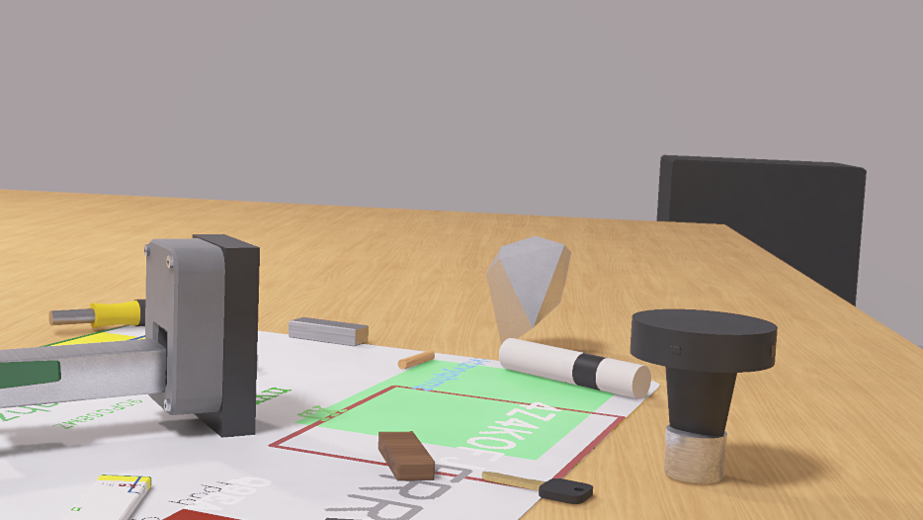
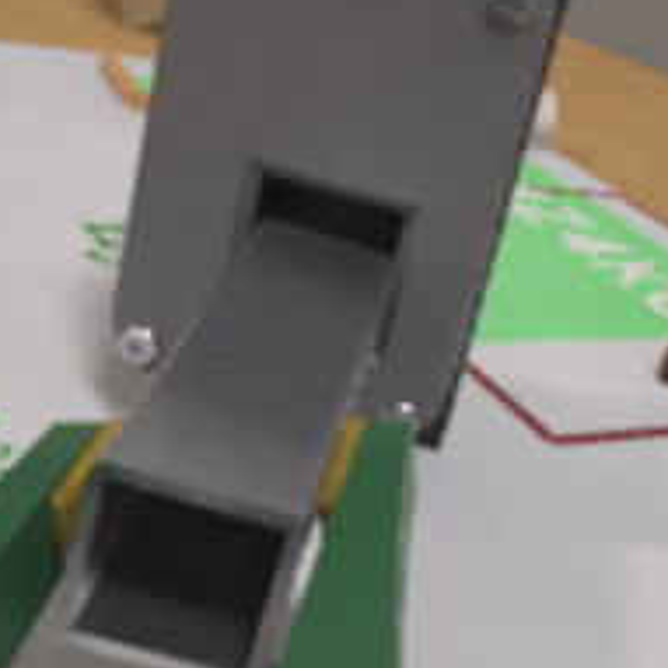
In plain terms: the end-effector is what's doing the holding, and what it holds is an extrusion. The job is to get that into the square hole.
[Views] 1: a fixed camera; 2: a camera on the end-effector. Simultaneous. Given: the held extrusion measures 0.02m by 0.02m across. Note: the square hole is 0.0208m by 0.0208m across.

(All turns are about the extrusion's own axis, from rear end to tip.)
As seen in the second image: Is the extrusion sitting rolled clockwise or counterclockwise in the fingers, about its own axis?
clockwise
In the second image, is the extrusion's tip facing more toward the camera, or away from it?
away
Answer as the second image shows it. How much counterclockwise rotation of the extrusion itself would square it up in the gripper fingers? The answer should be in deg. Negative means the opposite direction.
19
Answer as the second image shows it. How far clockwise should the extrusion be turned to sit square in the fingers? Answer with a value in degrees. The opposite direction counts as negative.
-19
